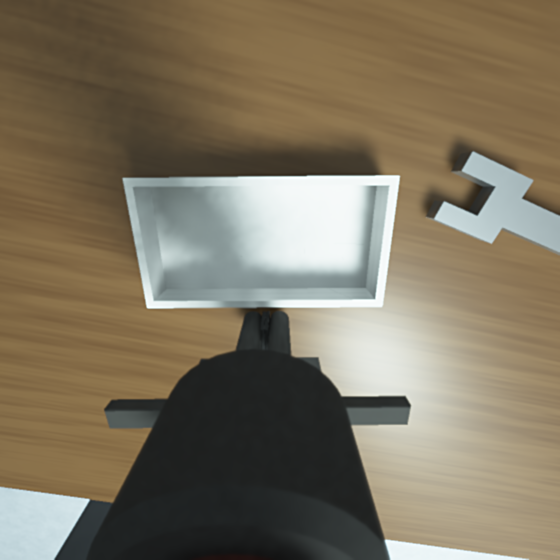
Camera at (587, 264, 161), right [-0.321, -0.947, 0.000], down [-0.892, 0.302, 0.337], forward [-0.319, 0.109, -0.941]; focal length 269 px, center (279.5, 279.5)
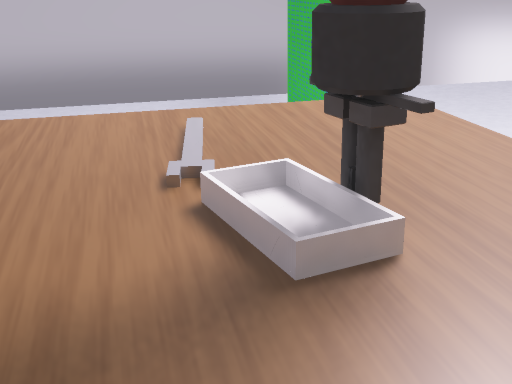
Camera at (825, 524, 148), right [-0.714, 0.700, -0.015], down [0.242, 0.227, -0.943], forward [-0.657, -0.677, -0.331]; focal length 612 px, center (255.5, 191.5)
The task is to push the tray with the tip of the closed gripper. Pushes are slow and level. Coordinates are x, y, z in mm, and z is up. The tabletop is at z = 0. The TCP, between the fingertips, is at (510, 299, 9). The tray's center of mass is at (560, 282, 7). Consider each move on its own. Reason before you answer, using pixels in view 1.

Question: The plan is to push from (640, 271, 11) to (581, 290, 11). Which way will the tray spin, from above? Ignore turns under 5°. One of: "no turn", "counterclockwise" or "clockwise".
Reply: Center of mass: (264, 241)
Path: (229, 73) to (237, 211)
Looking along the push, its line passes 14 mm right of the center of mass.
Pushing on the right turns it counterclockwise.
Answer: counterclockwise

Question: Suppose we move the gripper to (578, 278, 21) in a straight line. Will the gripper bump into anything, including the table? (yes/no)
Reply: Path of the gripper's tip: (266, 323) to (258, 211)
Height above the table: 9 mm to 21 mm
After 9 mm, a finger hits the tray at (279, 307).
Answer: yes

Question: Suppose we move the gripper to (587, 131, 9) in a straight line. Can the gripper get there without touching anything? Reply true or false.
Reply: Path of the gripper's tip: (266, 323) to (543, 88)
Height above the table: 9 mm to 9 mm
After 13 mm, a finger hits the tray at (296, 306).
Answer: false

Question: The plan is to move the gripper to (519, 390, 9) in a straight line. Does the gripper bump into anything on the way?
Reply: Path of the gripper's tip: (266, 323) to (132, 351)
Height above the table: 9 mm to 9 mm
Nothing is in the way.
Answer: No.

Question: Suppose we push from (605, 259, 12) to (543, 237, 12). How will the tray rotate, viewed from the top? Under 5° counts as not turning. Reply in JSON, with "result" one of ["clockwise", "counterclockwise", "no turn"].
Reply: Center of mass: (264, 241)
Path: (276, 143) to (350, 244)
Looking along the push, its line passes 37 mm left of the center of mass.
Pushing on the left turns it clockwise.
Answer: {"result": "clockwise"}

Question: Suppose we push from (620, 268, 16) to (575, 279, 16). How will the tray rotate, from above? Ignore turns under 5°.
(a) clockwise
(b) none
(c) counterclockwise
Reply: Center of mass: (264, 241)
Path: (248, 114) to (260, 216)
The line of the push goes through the center of mass.
That leaves almost no lever to turn it.
Answer: b

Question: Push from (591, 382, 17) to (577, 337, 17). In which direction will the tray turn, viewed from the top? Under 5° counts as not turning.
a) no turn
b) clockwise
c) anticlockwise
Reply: Center of mass: (264, 241)
Path: (72, 248) to (159, 247)
The line of the push goes through the center of mass.
That leaves almost no lever to turn it.
Answer: a

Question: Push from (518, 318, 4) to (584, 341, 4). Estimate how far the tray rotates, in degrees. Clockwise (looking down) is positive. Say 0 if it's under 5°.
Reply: Center of mass: (264, 241)
Path: (234, 318) to (155, 233)
Looking along the push, its line passes 48 mm left of the center of mass.
Pushing on the left turns it clockwise.
Answer: 30
